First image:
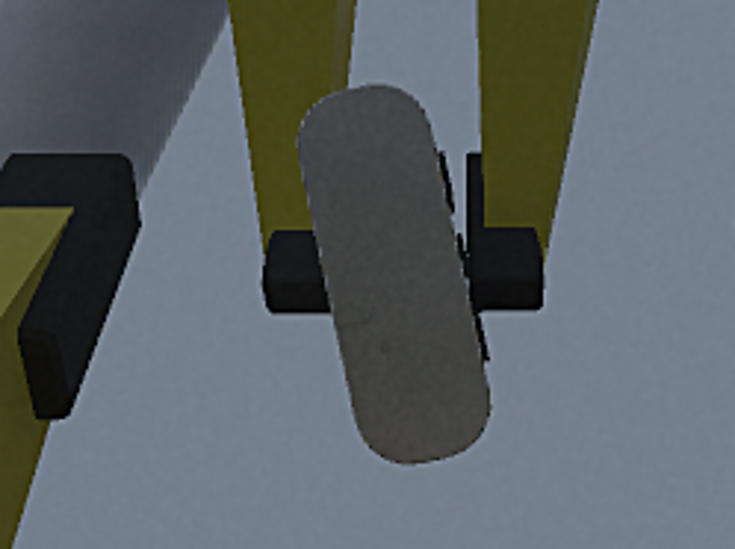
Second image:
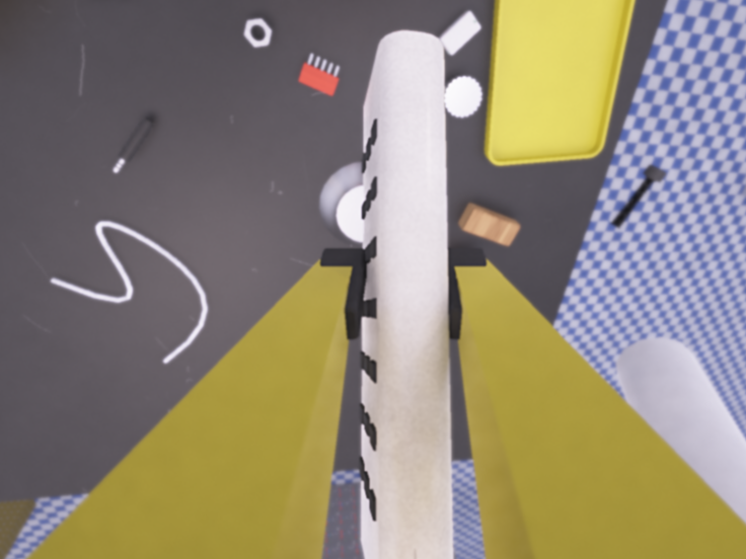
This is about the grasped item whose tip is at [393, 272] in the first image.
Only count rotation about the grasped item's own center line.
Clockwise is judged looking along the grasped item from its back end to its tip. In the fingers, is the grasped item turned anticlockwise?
no
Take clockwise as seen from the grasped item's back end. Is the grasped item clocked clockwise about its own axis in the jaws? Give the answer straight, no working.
yes
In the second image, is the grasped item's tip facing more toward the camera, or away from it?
away
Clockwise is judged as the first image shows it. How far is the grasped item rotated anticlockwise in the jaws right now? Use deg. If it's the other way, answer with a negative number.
12
